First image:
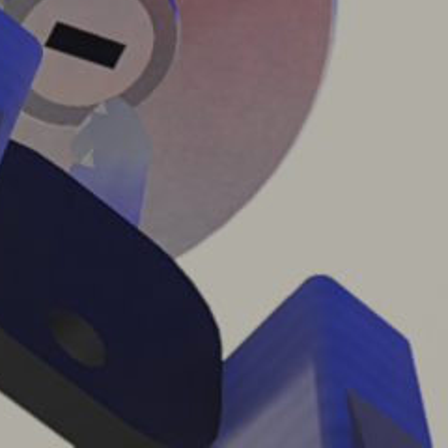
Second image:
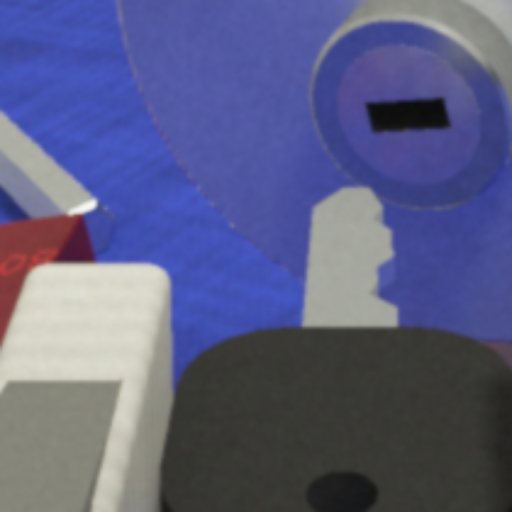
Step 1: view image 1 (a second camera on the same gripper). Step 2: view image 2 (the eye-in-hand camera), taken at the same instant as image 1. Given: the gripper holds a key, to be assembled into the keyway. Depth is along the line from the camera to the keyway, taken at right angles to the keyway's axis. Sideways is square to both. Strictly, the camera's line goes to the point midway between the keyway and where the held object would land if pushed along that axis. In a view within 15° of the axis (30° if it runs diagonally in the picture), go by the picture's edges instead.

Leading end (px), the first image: (117, 110)
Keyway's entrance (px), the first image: (85, 45)
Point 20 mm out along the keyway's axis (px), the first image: (137, 173)
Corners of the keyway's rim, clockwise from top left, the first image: (56, 20), (127, 44), (113, 69), (43, 46)
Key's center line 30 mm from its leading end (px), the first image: (72, 302)
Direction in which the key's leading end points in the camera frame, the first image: [0.00, -0.29, 0.96]
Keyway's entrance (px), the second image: (408, 115)
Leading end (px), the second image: (356, 199)
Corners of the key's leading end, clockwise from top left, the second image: (344, 187), (369, 187), (369, 210), (344, 210)
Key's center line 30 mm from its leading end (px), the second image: (344, 453)
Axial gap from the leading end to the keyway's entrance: 1.18 cm
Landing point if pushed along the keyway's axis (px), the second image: (409, 122)
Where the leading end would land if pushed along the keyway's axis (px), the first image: (88, 39)

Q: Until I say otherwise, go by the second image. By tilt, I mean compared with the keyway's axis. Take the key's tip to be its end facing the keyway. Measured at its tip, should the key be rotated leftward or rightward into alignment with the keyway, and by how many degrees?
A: Rightward, 15°

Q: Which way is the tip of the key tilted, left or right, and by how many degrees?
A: Left, 15 degrees

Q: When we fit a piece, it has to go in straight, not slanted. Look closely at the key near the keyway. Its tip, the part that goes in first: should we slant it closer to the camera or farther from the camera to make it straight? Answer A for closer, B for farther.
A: A

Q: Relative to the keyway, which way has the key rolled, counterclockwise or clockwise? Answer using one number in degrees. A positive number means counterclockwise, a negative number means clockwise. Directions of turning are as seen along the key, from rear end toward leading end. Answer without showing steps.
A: -14

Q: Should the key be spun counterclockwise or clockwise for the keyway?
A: Counterclockwise

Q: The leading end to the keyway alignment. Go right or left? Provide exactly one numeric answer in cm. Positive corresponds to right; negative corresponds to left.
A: -0.04

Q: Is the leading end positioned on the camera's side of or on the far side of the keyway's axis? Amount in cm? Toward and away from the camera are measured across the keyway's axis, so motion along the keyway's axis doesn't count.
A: Far side, 0.04 cm

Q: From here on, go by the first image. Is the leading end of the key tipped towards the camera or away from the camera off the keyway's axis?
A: Away
